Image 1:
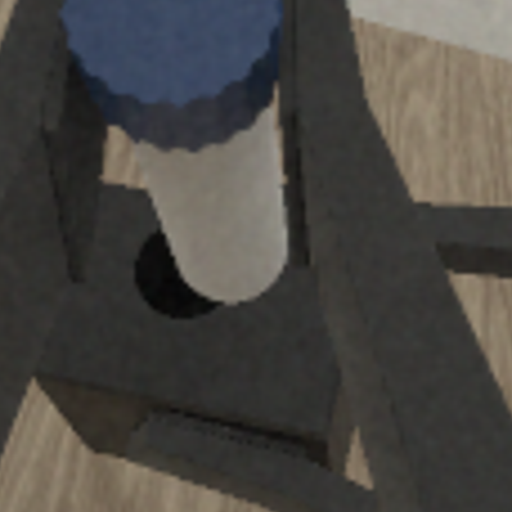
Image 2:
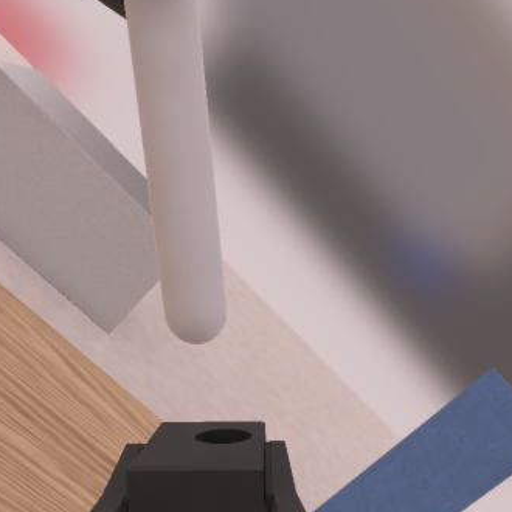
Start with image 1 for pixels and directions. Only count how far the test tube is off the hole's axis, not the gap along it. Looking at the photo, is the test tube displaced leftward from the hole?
No
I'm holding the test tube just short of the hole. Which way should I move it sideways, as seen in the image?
Left.
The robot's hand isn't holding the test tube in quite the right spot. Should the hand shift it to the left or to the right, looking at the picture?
It should shift it to the left.
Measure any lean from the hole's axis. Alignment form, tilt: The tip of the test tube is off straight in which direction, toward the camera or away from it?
The tip is off straight by 4° away from the camera.
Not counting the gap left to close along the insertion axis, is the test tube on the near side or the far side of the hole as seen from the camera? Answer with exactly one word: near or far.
near
